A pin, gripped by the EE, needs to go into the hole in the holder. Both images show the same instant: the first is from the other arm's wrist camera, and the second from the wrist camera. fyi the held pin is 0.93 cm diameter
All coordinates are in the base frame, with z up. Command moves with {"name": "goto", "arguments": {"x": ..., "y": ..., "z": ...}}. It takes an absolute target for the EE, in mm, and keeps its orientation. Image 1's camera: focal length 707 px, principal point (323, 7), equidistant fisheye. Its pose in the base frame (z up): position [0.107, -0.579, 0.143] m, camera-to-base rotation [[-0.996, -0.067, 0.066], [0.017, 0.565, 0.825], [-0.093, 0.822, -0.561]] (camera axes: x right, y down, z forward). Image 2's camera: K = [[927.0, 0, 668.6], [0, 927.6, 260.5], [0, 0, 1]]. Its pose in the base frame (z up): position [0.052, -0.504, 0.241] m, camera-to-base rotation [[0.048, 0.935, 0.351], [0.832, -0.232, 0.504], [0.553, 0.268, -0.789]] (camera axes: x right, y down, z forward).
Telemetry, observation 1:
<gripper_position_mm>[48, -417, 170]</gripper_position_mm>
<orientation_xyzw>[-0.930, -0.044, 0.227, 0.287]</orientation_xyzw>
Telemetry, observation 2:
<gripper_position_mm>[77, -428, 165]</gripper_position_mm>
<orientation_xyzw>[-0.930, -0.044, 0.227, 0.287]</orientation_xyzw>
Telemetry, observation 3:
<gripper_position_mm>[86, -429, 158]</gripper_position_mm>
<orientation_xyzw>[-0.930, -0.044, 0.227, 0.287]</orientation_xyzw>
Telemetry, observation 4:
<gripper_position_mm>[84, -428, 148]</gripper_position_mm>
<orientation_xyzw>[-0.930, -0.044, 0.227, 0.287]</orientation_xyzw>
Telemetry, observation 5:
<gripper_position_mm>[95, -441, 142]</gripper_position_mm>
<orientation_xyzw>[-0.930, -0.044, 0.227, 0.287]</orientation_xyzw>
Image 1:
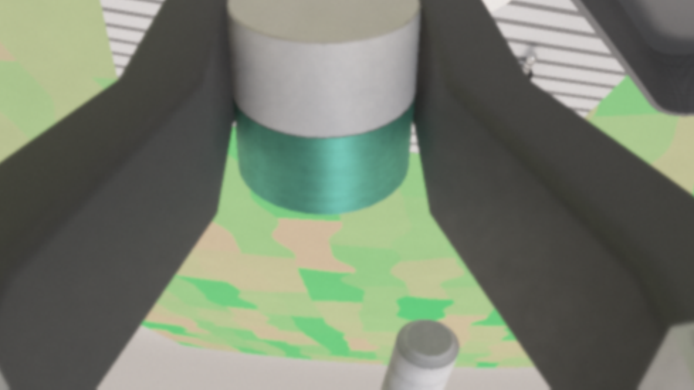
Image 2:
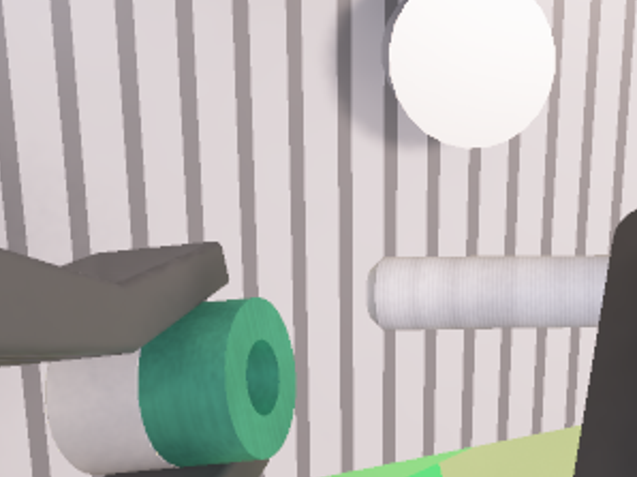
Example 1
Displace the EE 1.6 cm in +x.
{"name": "goto", "arguments": {"x": 111, "y": -441, "z": 142}}
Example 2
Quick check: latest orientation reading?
[-0.930, -0.044, 0.227, 0.287]
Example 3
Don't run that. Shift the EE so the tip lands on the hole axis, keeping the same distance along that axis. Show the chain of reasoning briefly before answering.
Now at [95, -441, 142]
Move by [16, 7, -10]
x: 95 + 16 = 111
y: -441 + 7 = -434
z: 142 - 10 = 132
So: {"name": "goto", "arguments": {"x": 111, "y": -434, "z": 132}}
